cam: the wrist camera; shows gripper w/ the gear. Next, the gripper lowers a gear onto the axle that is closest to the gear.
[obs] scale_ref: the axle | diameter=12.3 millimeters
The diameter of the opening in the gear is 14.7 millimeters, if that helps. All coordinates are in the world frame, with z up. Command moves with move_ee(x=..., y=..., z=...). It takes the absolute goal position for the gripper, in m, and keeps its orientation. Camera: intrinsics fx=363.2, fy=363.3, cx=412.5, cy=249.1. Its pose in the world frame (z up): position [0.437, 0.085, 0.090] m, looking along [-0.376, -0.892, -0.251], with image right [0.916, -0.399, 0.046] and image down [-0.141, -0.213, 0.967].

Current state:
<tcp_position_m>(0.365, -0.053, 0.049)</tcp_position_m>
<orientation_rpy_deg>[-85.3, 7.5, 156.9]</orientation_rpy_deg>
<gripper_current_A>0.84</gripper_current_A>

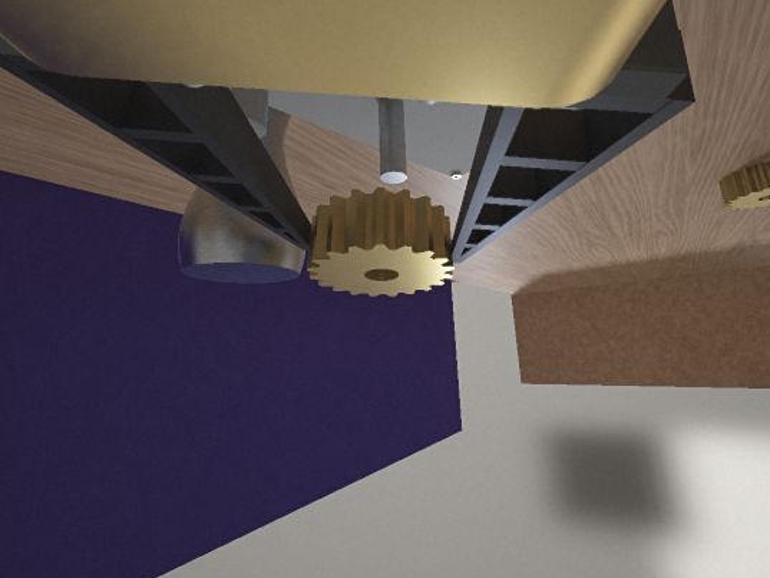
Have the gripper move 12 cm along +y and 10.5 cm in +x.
move_ee(x=0.470, y=0.067, z=0.049)
